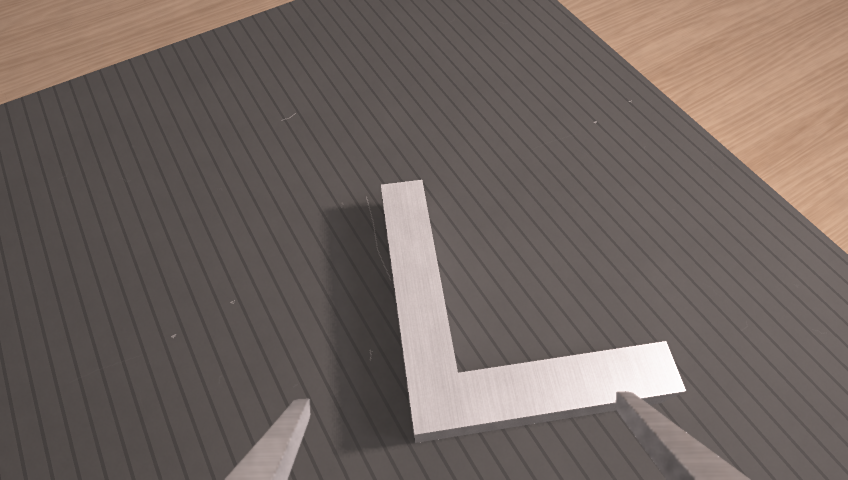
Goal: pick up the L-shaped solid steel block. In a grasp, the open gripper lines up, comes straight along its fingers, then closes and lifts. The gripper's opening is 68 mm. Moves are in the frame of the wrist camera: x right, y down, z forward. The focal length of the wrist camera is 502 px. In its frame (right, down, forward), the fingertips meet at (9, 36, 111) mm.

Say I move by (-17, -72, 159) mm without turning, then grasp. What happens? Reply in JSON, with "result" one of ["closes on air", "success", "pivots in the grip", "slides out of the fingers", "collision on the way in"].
{"result": "closes on air"}

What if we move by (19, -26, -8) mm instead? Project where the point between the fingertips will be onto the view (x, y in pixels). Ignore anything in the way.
(558, 291)

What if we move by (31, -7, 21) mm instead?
(575, 349)

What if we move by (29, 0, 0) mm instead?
(596, 403)
